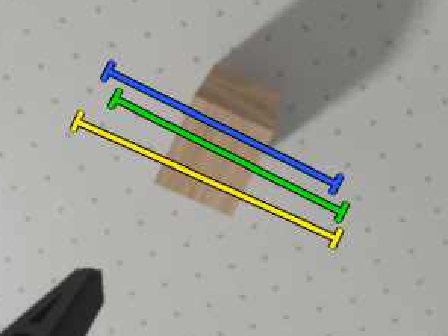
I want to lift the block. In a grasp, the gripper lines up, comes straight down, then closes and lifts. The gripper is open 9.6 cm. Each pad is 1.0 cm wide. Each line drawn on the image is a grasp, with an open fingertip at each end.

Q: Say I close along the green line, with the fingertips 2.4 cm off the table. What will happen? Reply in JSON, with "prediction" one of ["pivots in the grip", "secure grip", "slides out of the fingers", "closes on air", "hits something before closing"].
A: {"prediction": "secure grip"}
